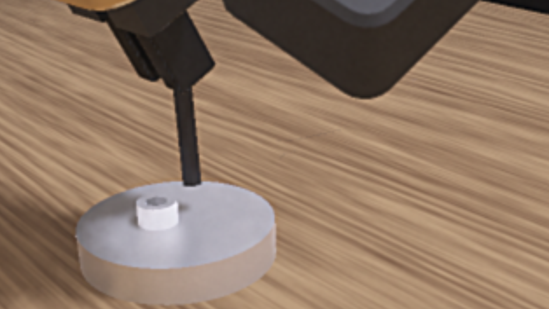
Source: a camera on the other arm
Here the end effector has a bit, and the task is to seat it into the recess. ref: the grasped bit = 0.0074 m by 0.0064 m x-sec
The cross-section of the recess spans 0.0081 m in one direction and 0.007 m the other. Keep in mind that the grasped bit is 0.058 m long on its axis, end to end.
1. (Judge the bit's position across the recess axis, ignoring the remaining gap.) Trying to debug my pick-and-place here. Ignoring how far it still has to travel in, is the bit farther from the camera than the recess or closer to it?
Farther
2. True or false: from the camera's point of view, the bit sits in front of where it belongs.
False
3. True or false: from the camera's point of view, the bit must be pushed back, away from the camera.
False
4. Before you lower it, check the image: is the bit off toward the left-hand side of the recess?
No
